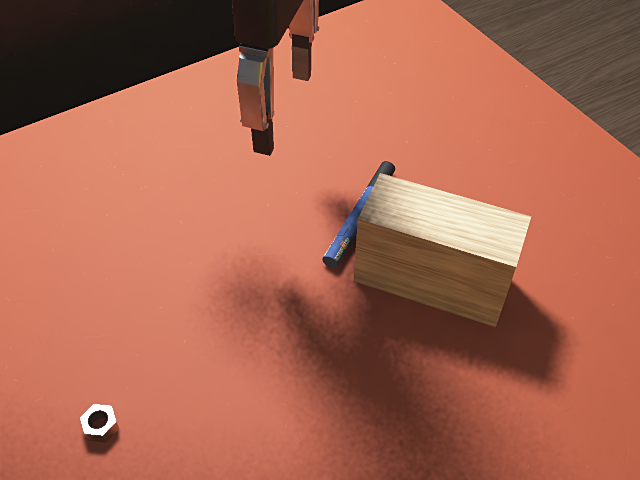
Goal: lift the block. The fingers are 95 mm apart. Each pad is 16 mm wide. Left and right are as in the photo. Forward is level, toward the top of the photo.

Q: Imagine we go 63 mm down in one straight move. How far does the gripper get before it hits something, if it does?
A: All the way
